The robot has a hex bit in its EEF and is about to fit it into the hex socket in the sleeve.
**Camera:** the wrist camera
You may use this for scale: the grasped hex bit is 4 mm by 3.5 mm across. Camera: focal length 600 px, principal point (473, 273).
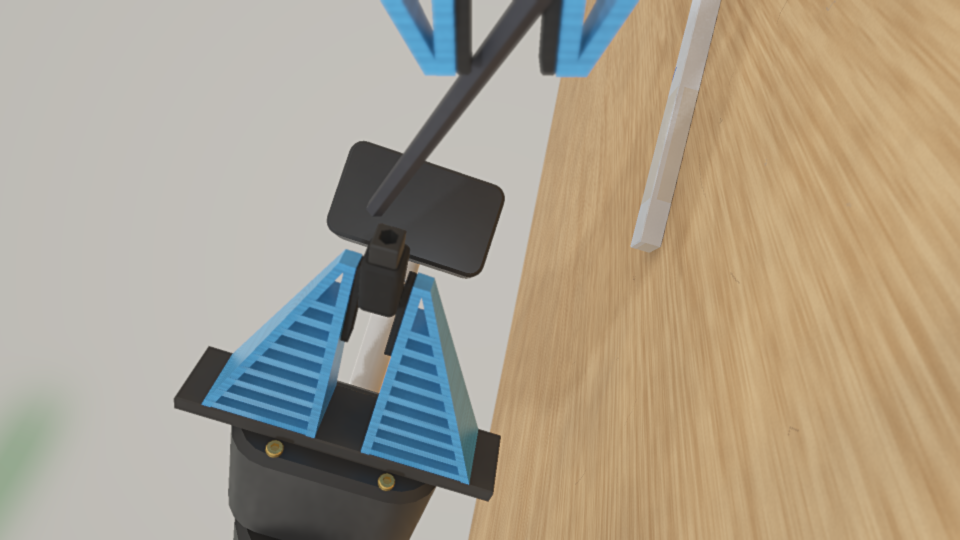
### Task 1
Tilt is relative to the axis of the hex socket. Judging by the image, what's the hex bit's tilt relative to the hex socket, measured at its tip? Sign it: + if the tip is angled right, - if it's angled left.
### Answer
-16°
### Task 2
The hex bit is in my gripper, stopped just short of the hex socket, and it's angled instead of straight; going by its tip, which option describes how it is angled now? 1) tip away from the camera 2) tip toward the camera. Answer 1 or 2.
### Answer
1
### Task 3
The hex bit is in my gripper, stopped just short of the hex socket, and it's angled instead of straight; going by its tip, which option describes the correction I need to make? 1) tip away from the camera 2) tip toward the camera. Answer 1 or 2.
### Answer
2
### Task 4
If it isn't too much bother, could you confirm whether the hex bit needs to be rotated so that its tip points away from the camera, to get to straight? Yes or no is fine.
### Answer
No
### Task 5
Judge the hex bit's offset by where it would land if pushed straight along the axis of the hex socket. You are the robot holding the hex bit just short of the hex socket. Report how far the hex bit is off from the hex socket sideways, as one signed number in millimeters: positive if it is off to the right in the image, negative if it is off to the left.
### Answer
-3.5 mm
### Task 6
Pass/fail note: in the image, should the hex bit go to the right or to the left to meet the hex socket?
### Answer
To the right
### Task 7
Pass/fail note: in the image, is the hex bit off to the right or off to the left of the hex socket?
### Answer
Off to the left
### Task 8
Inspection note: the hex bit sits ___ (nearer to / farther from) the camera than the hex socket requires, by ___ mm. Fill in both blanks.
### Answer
Farther from, 2.0 mm
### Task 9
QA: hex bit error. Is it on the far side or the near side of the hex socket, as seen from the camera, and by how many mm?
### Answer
Far side, 2.0 mm
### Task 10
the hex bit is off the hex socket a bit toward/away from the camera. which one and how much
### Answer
away, 2.0 mm
